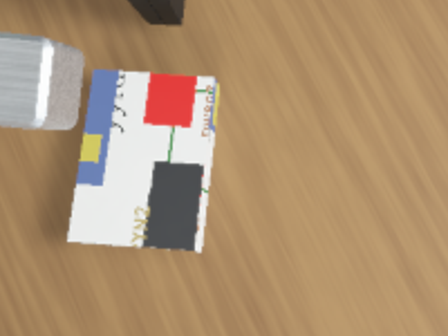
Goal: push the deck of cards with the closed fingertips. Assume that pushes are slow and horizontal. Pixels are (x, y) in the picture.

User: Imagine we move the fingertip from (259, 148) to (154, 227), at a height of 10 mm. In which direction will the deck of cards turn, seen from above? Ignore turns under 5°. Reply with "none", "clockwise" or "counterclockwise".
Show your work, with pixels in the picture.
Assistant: In the picture, it goes mostly left.
The center of mass is at (147, 160).
The push's line passes below the center of mass.
Pushing left, below the center of mass, turns it clockwise.
Answer: clockwise
